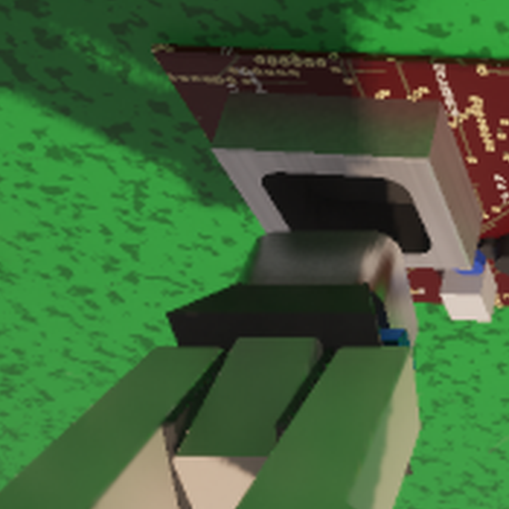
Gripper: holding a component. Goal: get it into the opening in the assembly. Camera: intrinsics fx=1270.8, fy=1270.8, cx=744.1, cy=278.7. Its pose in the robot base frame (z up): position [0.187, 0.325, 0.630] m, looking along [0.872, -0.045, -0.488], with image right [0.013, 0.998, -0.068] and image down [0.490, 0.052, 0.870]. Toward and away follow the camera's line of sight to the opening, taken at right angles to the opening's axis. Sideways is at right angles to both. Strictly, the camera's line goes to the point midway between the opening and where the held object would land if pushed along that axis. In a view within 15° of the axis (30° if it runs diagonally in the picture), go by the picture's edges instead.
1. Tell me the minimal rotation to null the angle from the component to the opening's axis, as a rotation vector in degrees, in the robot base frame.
[4, 21, 0]
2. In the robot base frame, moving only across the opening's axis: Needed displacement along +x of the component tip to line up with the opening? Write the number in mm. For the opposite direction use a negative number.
-2.6
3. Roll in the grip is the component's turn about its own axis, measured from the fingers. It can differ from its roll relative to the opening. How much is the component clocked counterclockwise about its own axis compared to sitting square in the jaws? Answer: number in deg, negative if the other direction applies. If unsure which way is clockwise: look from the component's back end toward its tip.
0
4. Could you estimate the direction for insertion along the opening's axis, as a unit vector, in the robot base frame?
[0.00, 0.00, -1.00]
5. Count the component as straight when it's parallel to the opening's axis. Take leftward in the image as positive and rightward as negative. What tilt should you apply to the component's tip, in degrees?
4°
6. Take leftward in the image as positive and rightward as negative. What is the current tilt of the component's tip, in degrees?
-4°
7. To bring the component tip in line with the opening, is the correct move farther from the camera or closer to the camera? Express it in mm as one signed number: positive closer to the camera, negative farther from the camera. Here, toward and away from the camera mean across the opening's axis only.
2.4
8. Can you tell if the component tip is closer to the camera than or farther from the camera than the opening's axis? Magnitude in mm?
2.4 mm farther
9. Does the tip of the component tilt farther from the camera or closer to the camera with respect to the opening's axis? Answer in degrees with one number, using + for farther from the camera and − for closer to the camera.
21
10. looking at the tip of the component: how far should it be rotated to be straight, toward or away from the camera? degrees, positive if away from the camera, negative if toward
-21°
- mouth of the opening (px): (349, 215)
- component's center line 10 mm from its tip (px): (320, 334)
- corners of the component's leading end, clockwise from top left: (253, 230), (396, 230), (419, 337), (286, 337)
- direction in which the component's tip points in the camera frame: [0.00, -0.64, 0.77]
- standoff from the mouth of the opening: 9.9 mm
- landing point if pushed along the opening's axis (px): (354, 225)
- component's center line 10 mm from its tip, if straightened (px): (322, 350)
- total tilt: 22°
